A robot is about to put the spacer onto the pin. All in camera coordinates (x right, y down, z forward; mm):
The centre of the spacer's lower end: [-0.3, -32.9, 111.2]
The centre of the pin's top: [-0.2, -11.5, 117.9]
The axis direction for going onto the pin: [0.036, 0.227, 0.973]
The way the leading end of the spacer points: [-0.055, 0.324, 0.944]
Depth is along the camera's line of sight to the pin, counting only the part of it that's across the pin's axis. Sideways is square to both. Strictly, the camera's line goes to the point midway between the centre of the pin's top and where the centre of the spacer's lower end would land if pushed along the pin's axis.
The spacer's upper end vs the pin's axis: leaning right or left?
Right
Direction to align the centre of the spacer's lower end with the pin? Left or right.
Left
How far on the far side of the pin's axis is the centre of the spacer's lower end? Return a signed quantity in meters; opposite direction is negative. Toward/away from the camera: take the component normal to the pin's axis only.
0.0192
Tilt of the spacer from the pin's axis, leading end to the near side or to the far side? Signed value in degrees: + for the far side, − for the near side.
-5
